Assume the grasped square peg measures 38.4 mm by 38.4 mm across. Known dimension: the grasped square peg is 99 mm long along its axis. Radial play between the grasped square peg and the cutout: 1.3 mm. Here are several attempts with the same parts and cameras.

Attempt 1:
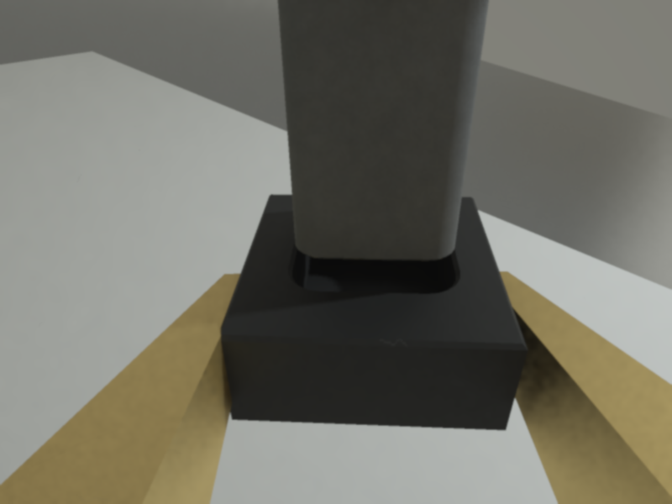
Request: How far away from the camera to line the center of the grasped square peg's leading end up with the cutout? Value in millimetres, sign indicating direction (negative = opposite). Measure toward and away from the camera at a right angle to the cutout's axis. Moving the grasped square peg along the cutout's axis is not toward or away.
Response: 0.0

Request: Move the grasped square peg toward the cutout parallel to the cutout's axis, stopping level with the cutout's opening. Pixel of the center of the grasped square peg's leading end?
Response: (373, 242)

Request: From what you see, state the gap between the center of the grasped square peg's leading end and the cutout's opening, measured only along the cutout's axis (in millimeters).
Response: 7.0 mm

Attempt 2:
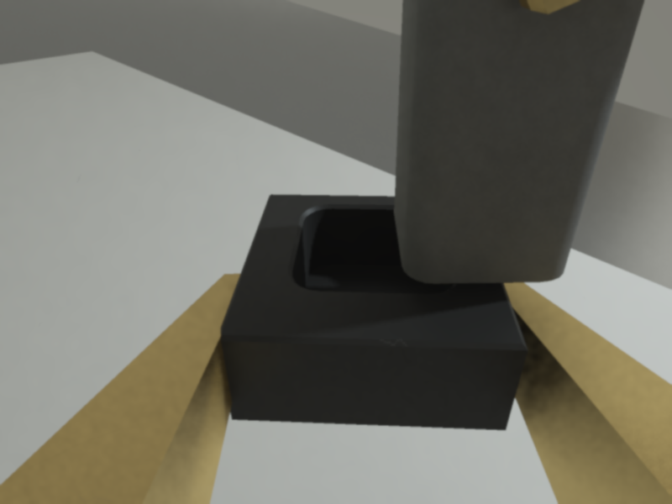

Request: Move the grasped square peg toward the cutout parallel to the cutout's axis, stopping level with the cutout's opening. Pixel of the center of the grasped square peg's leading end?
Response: (469, 249)

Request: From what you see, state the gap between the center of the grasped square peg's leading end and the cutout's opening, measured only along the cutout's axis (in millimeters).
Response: 3.1 mm

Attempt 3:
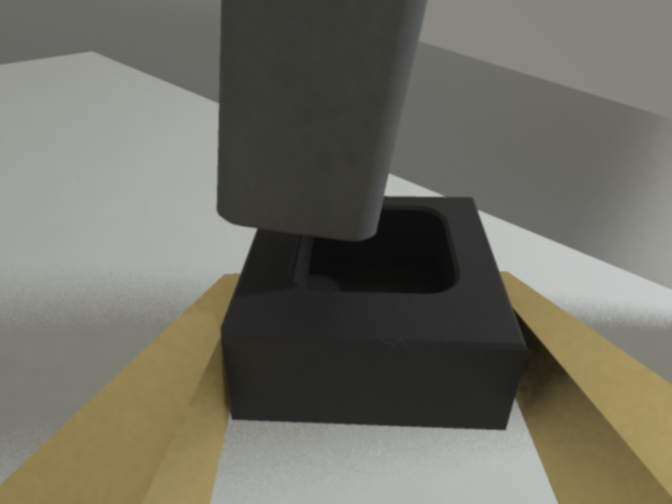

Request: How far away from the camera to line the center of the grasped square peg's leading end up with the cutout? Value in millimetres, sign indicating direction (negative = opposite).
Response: -2.4

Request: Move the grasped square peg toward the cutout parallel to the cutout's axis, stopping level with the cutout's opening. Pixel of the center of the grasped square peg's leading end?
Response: (303, 239)

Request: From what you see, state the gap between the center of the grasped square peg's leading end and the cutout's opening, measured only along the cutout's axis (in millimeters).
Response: 12.6 mm

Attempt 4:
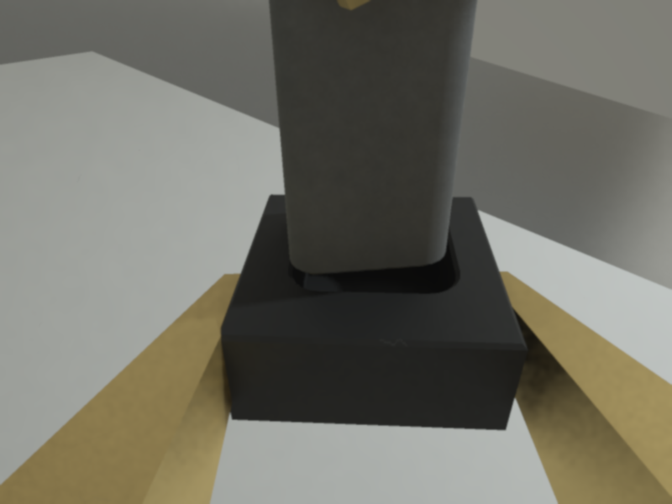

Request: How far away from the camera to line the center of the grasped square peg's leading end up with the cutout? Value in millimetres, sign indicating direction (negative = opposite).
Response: -0.1

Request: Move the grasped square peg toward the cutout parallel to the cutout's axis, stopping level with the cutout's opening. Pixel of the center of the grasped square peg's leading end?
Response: (360, 242)

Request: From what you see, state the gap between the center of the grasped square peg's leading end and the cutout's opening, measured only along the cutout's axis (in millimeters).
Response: 3.7 mm

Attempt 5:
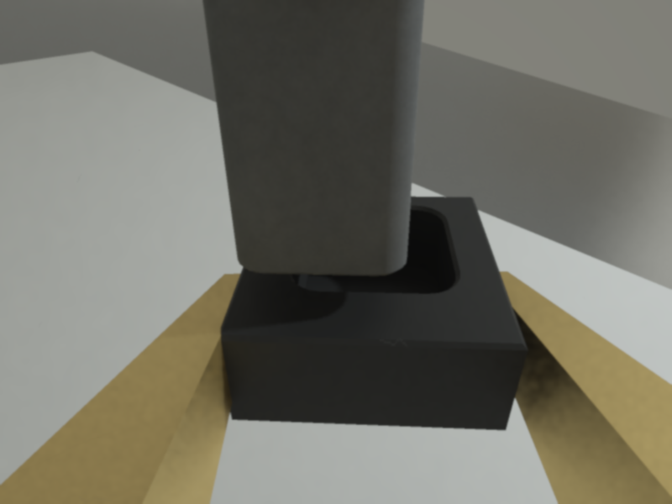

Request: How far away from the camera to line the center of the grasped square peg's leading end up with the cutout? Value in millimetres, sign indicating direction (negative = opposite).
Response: 8.2

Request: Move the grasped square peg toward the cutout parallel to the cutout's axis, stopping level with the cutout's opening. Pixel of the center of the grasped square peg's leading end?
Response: (326, 260)

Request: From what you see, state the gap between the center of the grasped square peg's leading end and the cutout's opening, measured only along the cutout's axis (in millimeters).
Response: 7.8 mm

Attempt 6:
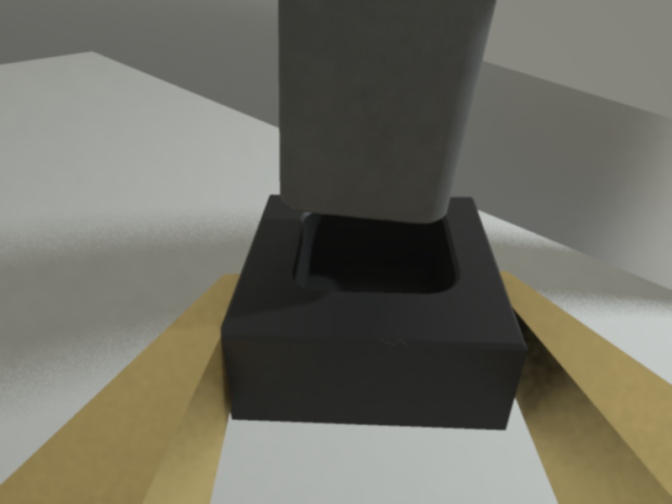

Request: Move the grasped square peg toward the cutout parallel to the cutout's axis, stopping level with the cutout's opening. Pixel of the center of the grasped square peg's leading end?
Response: (363, 242)

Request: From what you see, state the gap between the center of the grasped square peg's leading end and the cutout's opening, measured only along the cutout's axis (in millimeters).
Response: 19.4 mm

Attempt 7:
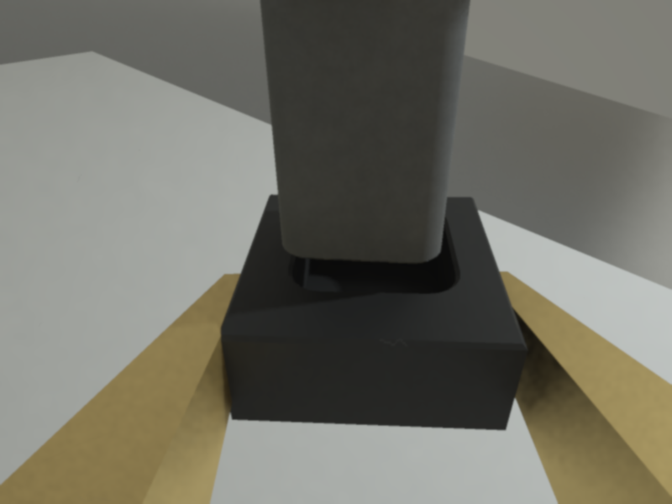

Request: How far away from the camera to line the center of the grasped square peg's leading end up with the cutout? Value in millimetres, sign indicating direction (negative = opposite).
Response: -0.1

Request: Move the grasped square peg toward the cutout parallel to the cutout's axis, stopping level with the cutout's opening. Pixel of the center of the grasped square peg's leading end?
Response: (363, 242)

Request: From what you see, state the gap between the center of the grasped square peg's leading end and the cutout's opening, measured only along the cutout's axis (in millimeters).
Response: 6.5 mm

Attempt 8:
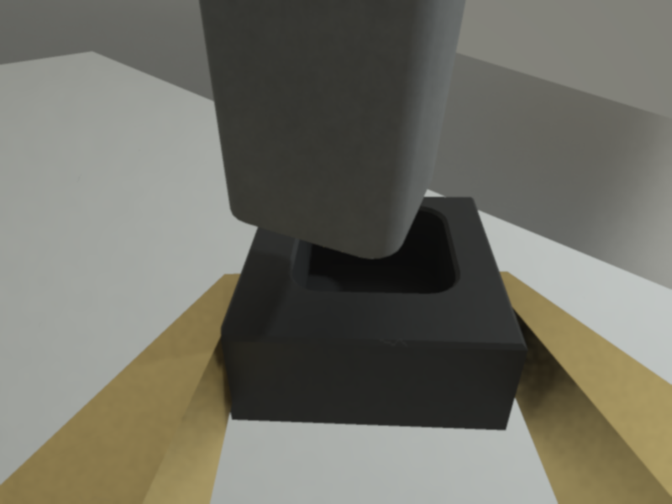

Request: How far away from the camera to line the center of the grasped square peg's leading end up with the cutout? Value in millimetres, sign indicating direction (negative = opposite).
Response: 11.6

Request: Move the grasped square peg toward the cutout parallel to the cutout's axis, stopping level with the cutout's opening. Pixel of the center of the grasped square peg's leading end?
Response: (337, 267)

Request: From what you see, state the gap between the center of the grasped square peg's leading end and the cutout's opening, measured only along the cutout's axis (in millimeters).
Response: 21.2 mm
